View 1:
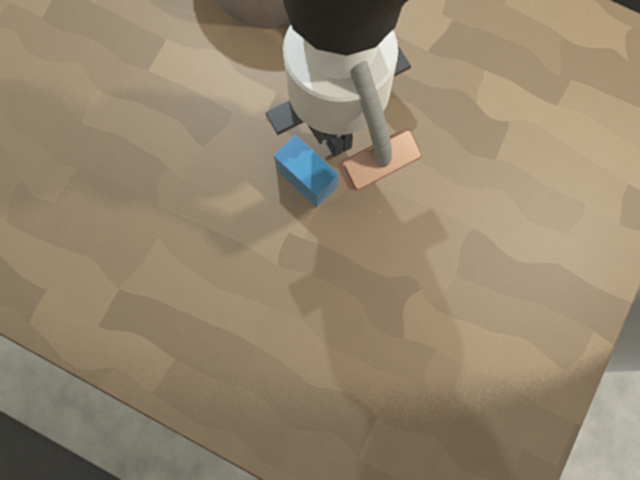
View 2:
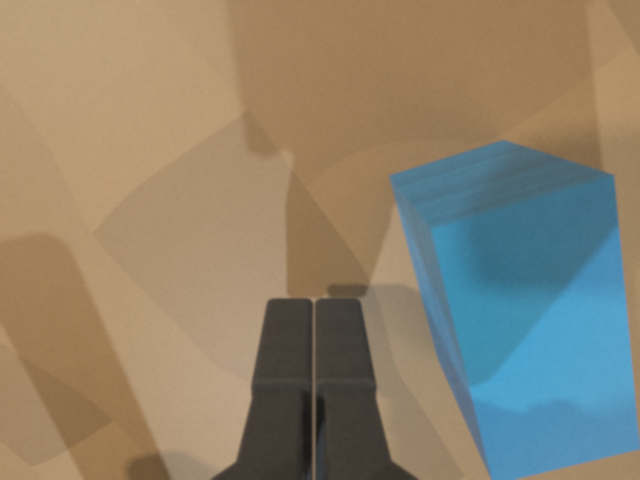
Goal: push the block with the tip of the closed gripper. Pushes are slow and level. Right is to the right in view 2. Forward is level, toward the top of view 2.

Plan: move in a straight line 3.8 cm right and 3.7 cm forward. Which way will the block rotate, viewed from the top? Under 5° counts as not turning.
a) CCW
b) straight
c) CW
c
